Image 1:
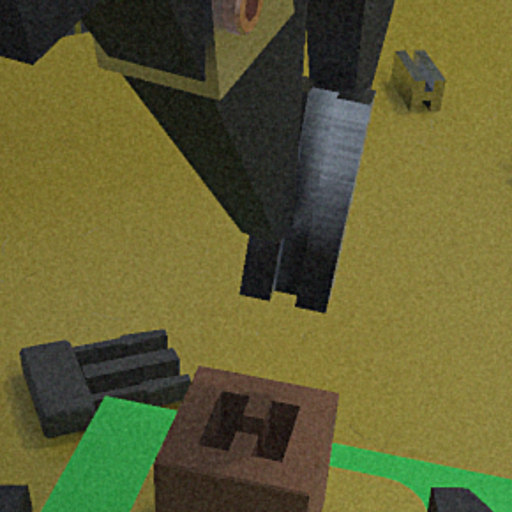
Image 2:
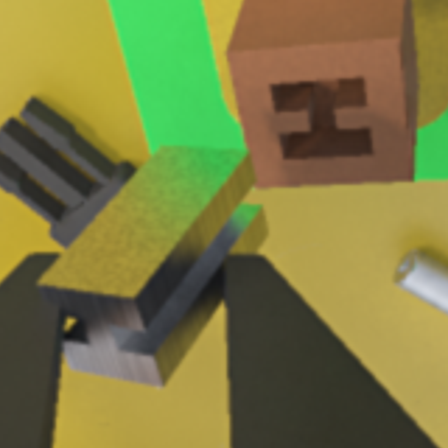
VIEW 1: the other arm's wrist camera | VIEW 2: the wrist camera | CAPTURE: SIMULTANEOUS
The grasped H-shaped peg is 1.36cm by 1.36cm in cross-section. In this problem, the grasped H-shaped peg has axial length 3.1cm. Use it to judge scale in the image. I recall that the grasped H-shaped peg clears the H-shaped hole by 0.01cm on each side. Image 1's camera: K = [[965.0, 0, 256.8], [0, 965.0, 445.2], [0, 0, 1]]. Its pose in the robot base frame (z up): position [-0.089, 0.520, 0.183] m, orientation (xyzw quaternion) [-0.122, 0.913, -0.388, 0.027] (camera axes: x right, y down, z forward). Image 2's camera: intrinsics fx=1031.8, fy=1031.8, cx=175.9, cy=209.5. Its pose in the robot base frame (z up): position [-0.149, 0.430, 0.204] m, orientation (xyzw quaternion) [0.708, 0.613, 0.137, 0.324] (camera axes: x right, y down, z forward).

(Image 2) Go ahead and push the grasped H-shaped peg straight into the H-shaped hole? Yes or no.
No. Swing the grasped H-shaped peg's rear end 16° to the right, pivoting on its leading end. Twist it 3° clockwise, as seen from its rear end. Move the grasped H-shaped peg 12.6 mm to the right and 2.1 mm toward the viewer. Then guide it straight in.

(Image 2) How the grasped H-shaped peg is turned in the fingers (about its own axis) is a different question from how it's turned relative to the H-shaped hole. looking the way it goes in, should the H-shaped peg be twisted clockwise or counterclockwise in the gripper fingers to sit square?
clockwise

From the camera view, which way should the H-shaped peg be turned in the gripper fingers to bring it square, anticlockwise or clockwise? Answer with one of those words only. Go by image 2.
clockwise
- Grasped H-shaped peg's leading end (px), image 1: [288, 289]
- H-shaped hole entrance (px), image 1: [250, 425]
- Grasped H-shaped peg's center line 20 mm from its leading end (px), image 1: [312, 164]
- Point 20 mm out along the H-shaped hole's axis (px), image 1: [255, 327]
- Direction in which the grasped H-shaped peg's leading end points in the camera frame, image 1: [-0.17, 0.85, 0.49]
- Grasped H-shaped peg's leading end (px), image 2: [215, 189]
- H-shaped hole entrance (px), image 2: [322, 120]
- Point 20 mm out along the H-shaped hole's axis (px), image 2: [307, 203]
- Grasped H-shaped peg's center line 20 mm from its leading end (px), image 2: [145, 278]
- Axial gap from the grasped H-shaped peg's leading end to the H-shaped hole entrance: 18.8 mm
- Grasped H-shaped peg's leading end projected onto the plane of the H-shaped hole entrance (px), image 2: [237, 113]
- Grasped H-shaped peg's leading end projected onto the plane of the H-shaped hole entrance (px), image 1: [280, 379]
